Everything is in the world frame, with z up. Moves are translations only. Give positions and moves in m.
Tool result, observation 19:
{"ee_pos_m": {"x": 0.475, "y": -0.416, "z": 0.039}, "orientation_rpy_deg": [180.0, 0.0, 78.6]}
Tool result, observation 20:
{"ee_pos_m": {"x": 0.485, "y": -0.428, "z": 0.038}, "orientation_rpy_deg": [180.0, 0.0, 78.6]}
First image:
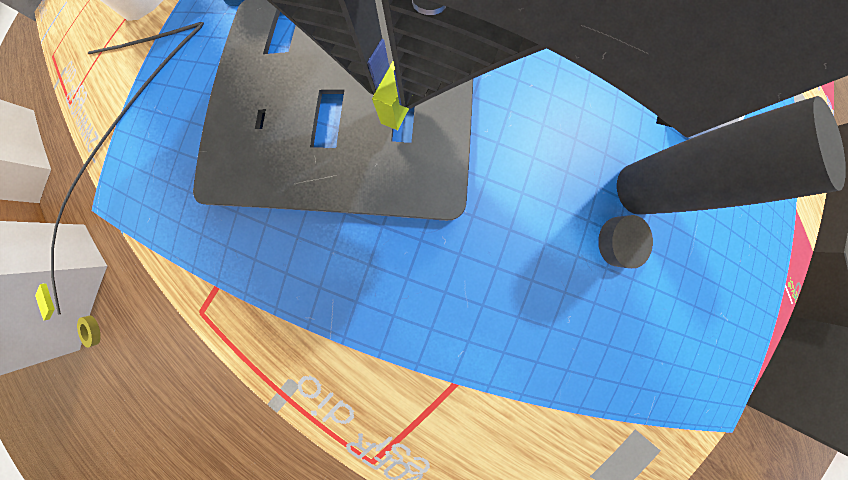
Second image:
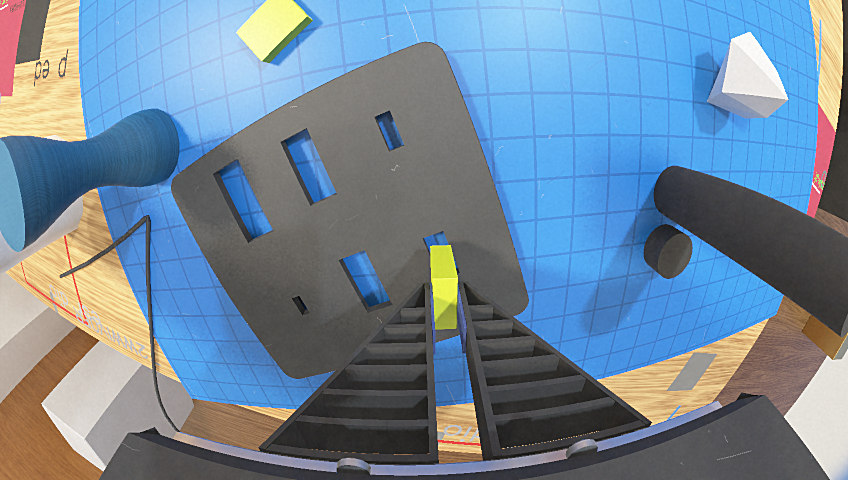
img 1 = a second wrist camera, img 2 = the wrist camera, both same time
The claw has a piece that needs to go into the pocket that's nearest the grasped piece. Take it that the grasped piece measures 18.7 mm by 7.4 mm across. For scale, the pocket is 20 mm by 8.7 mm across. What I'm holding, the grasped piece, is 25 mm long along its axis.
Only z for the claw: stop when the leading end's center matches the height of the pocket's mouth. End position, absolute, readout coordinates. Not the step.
{"x": 0.485, "y": -0.428, "z": 0.026}
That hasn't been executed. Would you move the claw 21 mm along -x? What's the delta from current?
{"x": -0.021, "y": 0.000, "z": 0.000}
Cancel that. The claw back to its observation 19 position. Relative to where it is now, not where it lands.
{"x": -0.010, "y": 0.012, "z": 0.001}
